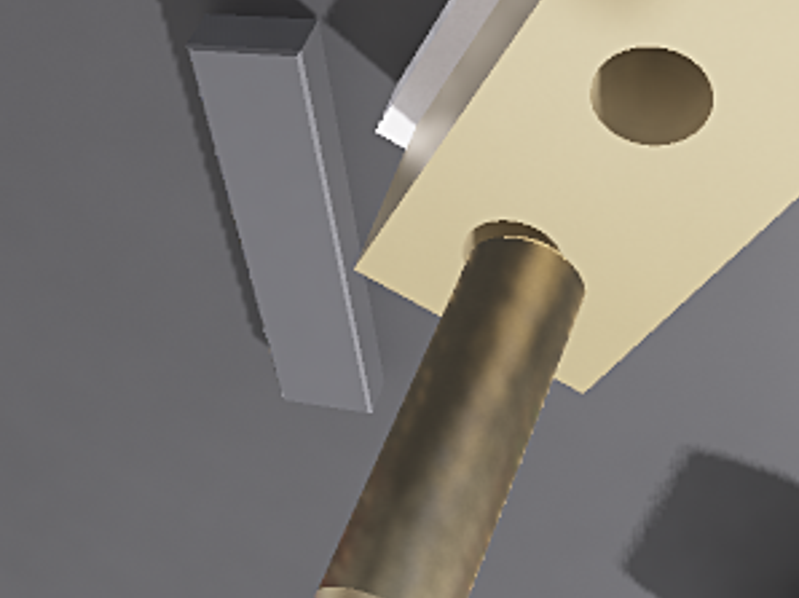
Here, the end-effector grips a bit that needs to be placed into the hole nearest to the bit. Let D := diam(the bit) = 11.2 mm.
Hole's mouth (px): [650, 97]
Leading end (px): [529, 268]
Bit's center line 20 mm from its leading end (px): [454, 446]
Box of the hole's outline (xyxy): [590, 46, 713, 145]
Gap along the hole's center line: 24.7 mm
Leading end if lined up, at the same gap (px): [608, 263]
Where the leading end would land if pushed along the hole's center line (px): [579, 106]
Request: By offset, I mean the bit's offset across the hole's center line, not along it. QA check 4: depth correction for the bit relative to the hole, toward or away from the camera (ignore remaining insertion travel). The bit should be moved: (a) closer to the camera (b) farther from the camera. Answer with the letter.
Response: a
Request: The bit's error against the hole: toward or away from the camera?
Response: Away
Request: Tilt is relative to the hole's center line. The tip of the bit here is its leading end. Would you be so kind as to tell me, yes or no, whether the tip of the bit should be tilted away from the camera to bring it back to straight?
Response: Yes
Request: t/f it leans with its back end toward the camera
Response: false
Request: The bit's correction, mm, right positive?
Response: 6.7 mm
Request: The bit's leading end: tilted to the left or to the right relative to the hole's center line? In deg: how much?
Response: 5° right
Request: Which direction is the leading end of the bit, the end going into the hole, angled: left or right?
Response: right
